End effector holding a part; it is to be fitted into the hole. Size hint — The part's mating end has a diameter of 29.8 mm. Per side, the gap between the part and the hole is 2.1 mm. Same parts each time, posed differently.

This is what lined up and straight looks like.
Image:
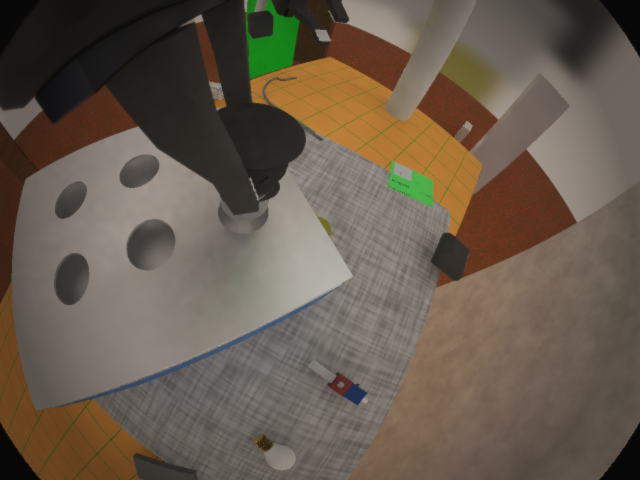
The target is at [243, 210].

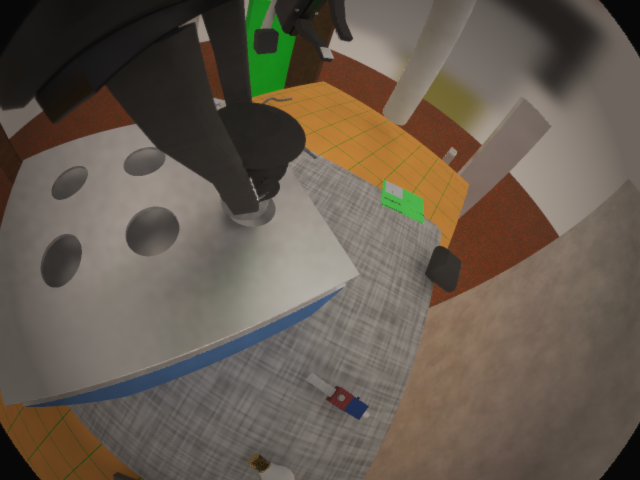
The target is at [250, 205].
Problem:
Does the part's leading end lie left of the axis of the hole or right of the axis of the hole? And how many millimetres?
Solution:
left, 4.4 mm
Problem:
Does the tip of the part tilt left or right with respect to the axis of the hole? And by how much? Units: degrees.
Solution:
right, 3.6°
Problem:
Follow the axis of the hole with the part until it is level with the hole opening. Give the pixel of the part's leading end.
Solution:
[242, 207]

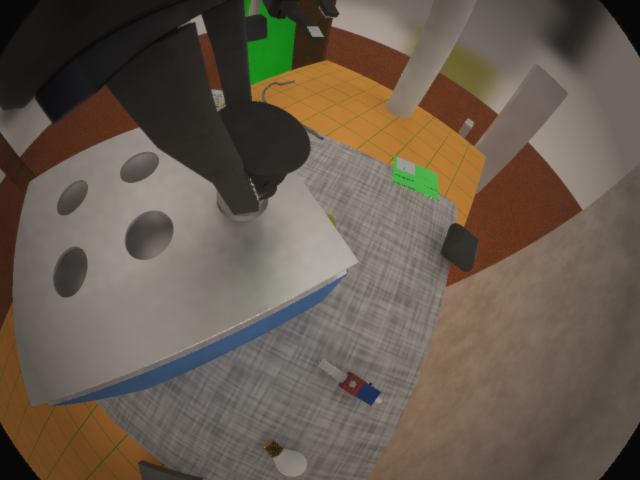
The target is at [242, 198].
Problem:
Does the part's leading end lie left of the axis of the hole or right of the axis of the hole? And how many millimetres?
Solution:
left, 1.8 mm
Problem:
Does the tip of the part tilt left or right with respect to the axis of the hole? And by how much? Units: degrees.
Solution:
left, 9.4°
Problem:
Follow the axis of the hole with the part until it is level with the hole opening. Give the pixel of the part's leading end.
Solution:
[239, 201]

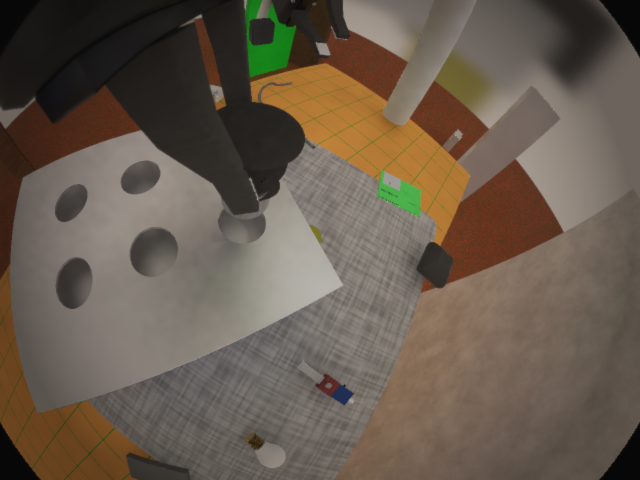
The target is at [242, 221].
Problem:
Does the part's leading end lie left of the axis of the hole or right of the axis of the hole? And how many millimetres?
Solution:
left, 1.3 mm
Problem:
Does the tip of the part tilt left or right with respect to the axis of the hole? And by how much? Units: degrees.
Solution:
right, 4.5°
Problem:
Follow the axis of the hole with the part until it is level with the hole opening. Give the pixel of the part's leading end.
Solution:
[241, 217]

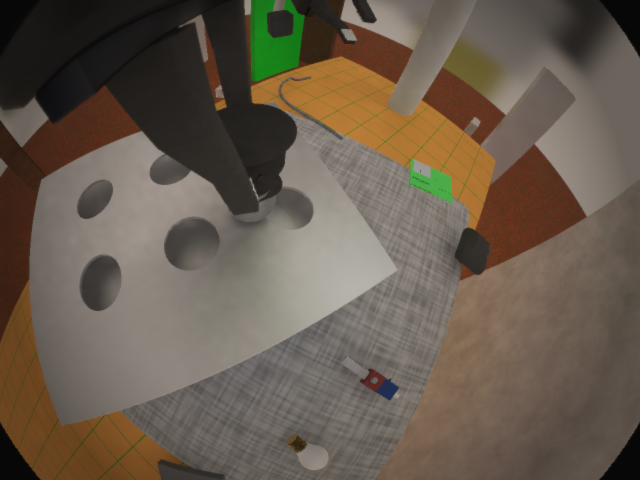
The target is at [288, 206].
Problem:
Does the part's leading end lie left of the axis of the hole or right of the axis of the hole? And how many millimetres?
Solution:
left, 23.4 mm
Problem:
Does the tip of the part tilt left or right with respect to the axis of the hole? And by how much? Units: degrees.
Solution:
right, 7.1°
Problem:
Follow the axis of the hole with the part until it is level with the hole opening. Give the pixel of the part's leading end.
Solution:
[251, 205]

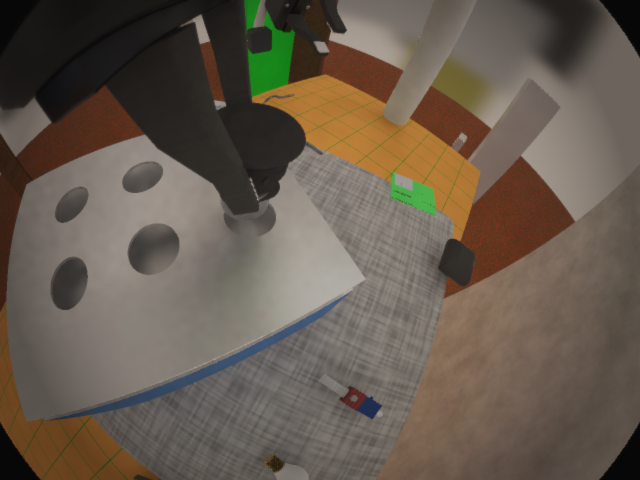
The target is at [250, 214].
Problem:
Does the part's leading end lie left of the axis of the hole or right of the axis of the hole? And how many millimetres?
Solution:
left, 4.6 mm
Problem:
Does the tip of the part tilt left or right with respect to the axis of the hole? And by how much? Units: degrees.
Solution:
left, 0.7°
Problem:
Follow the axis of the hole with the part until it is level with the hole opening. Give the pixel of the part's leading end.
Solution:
[243, 209]

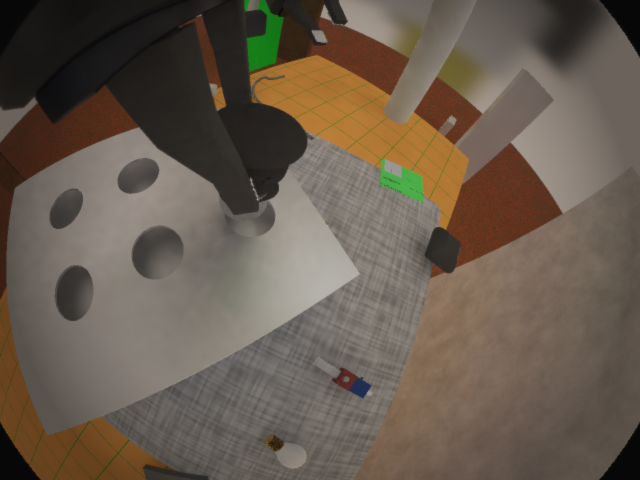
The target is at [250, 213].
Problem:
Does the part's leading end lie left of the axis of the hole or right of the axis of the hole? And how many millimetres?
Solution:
left, 6.3 mm
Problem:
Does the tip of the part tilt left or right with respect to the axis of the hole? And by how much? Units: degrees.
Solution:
0.0°
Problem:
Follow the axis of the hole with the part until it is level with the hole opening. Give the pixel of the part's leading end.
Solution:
[241, 210]
